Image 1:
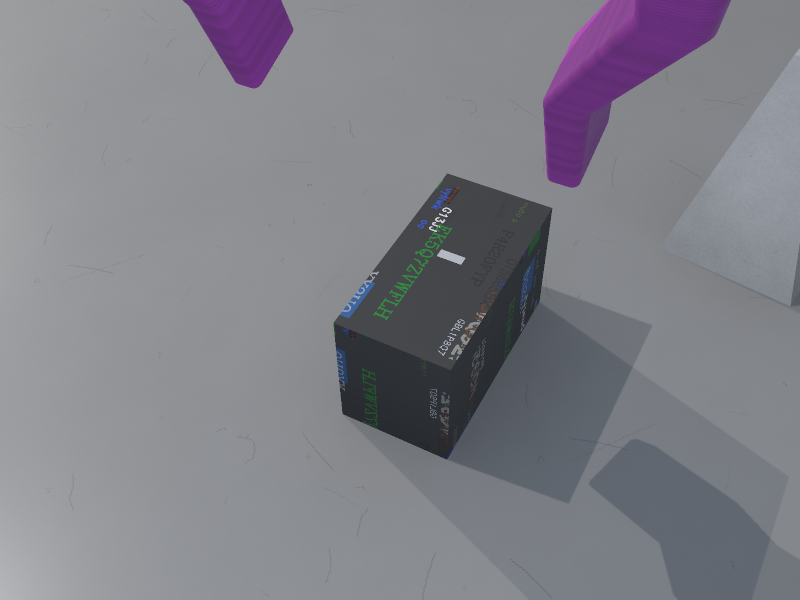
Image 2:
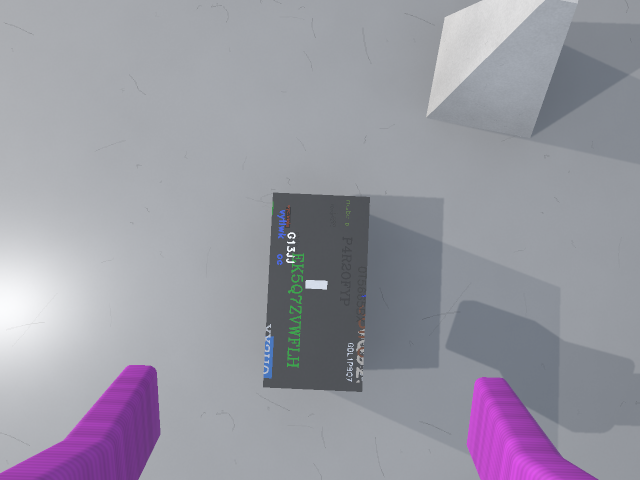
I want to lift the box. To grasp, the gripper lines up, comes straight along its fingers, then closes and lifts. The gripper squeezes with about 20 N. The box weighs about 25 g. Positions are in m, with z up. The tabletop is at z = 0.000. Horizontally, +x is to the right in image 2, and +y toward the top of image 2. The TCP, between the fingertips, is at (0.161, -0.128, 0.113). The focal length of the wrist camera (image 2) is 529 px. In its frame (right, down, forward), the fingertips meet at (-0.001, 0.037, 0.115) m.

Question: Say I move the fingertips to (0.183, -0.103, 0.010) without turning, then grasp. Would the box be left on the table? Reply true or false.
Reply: true
